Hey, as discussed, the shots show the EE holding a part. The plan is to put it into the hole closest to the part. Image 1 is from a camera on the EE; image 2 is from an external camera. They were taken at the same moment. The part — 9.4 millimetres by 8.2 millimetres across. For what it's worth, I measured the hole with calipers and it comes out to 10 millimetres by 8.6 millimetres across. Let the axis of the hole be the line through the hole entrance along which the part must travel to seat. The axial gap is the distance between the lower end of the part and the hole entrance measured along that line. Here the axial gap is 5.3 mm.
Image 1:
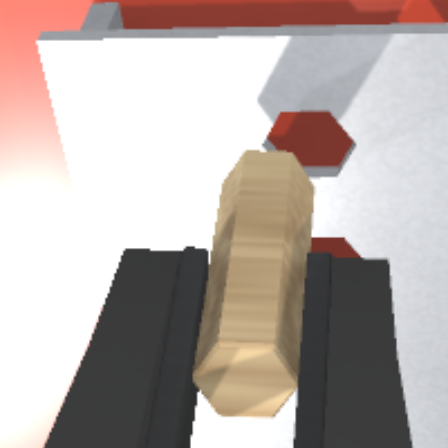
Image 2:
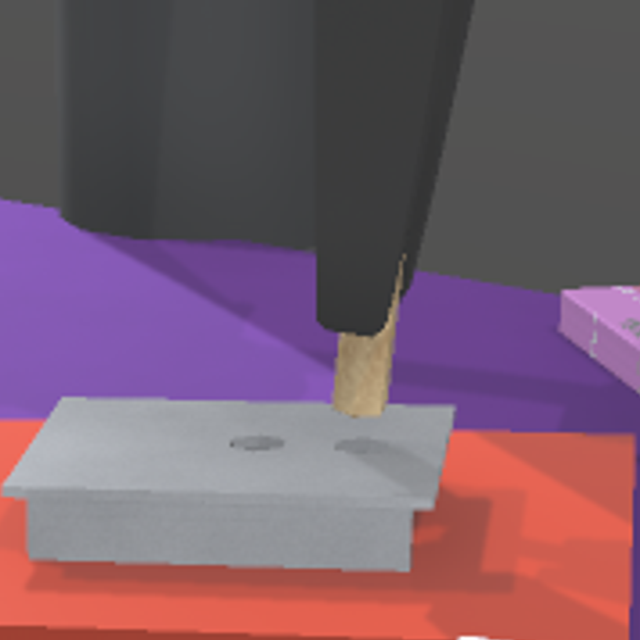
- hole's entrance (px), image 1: (309, 144)
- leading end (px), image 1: (268, 183)
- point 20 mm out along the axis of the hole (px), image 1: (282, 276)
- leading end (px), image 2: (359, 408)
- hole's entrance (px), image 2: (361, 445)
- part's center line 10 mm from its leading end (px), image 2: (365, 350)
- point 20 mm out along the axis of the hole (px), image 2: (363, 325)
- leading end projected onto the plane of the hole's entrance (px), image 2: (358, 439)
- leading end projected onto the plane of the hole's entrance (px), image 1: (275, 151)
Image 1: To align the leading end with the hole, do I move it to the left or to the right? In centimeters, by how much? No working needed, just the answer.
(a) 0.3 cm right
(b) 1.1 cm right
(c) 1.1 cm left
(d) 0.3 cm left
a
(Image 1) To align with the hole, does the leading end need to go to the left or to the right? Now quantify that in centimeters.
right, 0.3 cm
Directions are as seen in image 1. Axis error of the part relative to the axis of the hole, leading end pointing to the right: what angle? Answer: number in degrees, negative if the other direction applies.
-3.6
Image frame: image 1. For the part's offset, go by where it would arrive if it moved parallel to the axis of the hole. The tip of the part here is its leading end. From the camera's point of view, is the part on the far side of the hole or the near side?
The far side
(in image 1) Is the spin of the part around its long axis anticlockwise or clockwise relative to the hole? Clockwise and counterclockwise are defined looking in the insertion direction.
clockwise
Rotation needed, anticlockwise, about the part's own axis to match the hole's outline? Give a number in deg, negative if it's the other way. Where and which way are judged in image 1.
+6.9
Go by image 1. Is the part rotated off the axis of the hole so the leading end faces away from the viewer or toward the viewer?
away
